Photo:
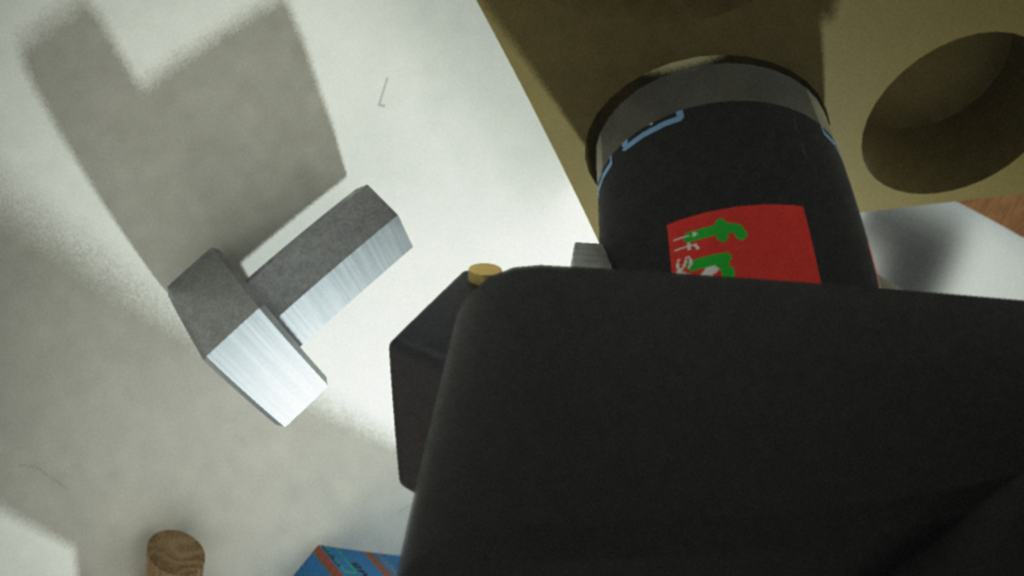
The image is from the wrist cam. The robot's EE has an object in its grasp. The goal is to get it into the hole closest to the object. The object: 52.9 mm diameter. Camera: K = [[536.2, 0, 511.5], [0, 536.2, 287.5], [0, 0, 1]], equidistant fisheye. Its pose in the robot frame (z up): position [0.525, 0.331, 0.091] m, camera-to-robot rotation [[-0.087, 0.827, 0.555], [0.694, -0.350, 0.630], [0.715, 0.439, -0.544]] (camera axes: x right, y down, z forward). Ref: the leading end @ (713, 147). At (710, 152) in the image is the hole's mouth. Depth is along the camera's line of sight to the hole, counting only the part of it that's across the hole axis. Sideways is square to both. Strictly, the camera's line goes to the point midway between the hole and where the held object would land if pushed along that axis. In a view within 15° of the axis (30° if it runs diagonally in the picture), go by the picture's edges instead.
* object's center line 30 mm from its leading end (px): (734, 266)
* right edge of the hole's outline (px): (829, 132)
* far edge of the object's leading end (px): (724, 207)
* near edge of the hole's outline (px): (687, 58)
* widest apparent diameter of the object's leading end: 213 px
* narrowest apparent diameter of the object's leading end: 141 px
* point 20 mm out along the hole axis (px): (724, 227)
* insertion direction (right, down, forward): [0.05, -0.90, 0.44]
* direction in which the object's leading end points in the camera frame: [0.05, -0.90, 0.44]

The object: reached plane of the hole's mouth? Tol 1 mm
yes
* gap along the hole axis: 0 mm

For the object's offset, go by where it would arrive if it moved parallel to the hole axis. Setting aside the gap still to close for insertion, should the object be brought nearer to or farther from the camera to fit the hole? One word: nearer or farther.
farther

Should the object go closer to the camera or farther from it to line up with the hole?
Farther

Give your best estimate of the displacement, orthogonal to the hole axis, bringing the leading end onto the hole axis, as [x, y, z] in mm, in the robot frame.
[1.7, 0.7, -0.6]

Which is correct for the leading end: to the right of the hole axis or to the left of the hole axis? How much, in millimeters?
right, 1 mm

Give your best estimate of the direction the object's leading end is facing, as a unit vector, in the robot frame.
[-0.50, 0.63, -0.59]
